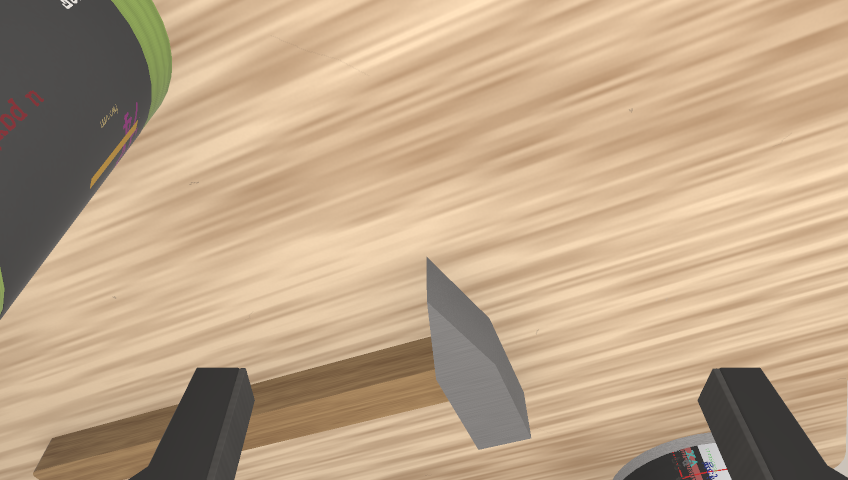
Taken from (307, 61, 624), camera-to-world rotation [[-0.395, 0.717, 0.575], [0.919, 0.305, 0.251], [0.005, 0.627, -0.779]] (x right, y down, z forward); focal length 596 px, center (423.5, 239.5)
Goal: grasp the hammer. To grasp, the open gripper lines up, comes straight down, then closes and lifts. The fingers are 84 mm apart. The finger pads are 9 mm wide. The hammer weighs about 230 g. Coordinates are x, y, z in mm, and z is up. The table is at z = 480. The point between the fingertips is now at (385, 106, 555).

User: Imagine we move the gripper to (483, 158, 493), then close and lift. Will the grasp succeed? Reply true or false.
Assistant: false

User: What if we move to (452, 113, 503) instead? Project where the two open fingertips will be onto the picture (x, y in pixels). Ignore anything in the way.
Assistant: (260, 379) and (522, 379)

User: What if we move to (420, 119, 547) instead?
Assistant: (279, 456) and (637, 455)
